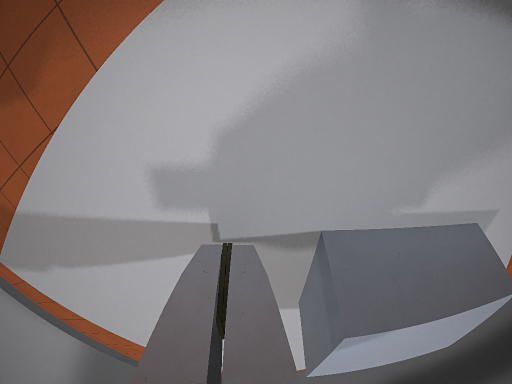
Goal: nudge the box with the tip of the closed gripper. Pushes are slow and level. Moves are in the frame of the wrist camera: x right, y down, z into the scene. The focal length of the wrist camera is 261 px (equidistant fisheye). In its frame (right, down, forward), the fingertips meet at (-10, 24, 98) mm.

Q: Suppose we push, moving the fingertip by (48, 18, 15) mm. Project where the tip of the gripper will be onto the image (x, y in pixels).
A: (336, 281)

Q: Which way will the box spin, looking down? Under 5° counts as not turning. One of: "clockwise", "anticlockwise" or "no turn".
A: no turn
